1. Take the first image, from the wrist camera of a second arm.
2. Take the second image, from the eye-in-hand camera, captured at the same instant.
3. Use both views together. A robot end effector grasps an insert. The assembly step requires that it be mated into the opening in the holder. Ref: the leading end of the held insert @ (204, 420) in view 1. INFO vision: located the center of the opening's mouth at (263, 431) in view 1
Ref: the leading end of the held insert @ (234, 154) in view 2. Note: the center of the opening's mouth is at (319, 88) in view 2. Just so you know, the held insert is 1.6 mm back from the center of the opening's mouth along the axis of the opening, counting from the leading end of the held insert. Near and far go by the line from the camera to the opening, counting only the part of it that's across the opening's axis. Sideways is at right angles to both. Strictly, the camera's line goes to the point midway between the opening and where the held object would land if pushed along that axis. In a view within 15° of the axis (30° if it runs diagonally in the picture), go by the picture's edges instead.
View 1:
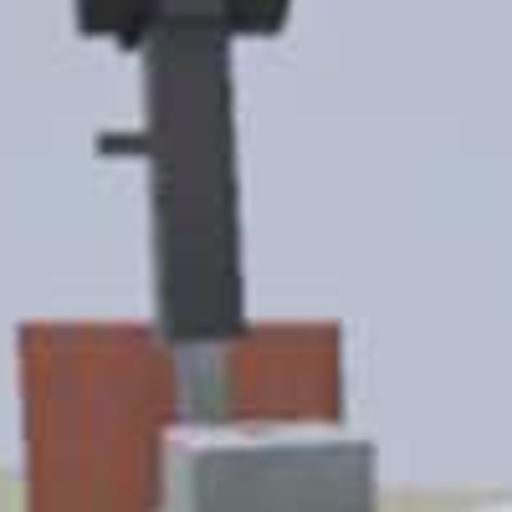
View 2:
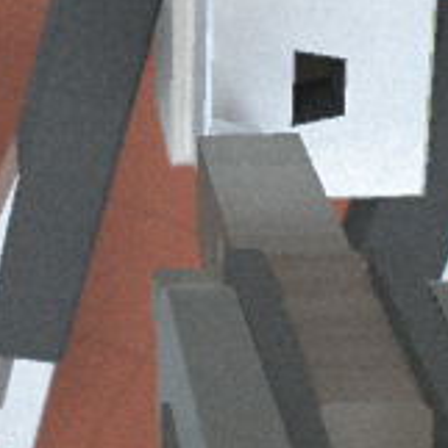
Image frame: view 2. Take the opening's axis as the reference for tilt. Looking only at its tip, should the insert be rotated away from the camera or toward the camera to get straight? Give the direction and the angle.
Toward the camera, 6.4°
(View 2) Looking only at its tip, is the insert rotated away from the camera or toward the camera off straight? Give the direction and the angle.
Away from the camera, 6.4°
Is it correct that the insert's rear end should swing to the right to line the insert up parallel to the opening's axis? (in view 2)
No
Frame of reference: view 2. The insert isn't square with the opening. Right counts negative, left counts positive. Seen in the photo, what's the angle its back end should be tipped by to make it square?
1.9°
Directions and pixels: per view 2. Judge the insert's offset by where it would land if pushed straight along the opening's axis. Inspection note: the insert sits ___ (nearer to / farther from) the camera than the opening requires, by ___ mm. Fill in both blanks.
Farther from, 2 mm
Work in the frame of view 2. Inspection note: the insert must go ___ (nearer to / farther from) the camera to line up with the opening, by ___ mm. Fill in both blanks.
Nearer to, 2 mm
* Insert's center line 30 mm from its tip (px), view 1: (186, 85)
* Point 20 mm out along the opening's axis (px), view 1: (257, 214)
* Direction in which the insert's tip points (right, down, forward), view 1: [0.05, 1.00, 0.04]
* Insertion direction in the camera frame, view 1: [0.03, 0.99, 0.15]
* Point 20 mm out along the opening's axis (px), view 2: (369, 221)
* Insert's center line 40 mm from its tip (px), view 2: (326, 404)
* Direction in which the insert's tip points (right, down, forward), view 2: [0.03, -0.28, 0.96]
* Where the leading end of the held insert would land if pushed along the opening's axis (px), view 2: (232, 144)
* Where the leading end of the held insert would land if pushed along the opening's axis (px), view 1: (205, 437)
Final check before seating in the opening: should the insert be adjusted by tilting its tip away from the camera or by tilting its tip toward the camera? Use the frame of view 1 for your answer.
It should be adjusted by tilting its tip 6.6° away from the camera.
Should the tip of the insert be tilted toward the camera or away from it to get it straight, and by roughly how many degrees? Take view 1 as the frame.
Away from the camera, 6.6°
